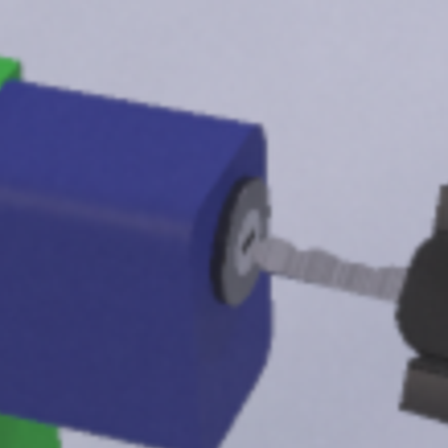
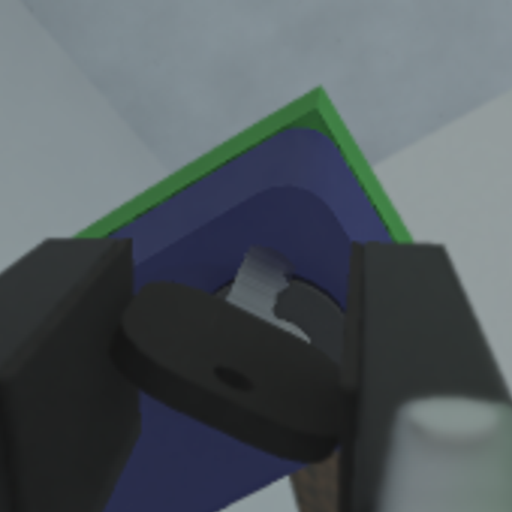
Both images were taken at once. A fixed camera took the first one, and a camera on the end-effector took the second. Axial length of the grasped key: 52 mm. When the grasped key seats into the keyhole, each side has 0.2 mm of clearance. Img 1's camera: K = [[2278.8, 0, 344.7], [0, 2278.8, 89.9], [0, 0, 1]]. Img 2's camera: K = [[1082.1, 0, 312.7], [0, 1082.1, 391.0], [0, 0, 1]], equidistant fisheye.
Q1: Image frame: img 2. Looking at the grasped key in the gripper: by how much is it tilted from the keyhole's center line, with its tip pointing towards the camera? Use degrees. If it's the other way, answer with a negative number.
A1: -1
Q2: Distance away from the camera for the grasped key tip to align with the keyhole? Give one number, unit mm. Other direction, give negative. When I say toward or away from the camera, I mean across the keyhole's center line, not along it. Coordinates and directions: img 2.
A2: +17.0
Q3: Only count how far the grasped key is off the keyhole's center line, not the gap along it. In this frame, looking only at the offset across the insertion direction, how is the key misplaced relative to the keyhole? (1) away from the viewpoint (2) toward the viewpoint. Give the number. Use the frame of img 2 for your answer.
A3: 2
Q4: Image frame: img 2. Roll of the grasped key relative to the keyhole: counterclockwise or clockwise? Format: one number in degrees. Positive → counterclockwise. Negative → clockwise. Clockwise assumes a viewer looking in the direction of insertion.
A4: +33
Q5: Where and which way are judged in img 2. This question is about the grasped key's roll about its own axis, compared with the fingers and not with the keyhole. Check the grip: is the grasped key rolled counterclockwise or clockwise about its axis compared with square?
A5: Clockwise
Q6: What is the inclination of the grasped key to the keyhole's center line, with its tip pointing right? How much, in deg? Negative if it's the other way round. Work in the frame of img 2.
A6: +1
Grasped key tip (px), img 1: x=254, y=250
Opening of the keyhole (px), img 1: x=248, y=242
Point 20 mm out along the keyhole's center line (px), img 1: x=348, y=262
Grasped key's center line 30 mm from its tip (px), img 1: x=410, y=286
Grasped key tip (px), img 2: x=273, y=257
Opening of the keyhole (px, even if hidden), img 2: x=270, y=360
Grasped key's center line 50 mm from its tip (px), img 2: x=222, y=404
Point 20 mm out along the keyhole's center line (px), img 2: x=259, y=418
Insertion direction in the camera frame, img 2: [0.03, -0.39, 0.92]
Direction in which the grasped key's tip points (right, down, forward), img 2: [0.05, -0.37, 0.93]
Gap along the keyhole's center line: 7.0 mm
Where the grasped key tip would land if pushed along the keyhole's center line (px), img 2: x=276, y=243
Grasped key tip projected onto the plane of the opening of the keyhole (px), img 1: x=218, y=243
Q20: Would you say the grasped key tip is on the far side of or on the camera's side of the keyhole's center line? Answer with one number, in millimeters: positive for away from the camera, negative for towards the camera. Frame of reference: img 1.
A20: -17.1
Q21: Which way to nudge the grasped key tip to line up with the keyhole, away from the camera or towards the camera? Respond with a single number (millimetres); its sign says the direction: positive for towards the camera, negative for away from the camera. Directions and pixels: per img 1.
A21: -17.1
